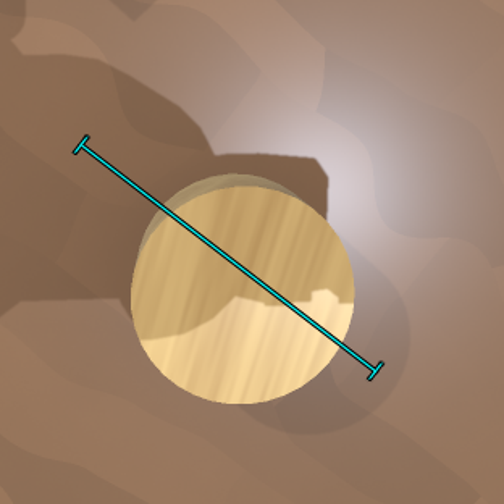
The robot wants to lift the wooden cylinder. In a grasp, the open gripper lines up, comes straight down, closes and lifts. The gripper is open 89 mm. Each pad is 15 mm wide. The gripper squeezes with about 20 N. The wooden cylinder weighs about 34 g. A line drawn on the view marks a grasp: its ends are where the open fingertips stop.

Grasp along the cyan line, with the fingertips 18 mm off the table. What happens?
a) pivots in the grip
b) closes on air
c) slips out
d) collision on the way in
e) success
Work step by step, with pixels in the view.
Open fingertips: (81, 144) and (375, 371)
Way in: clear.
The fingers overlap it by 10 mm from their tips.
Width at the pads: 50 mm
Once gripped, the pads press on it head-on.
Weight: about 34 g
Center of mass: (238, 286), 4 mm horizontally from the middle of where it's gripped
The pads can hold that.
Answer: e
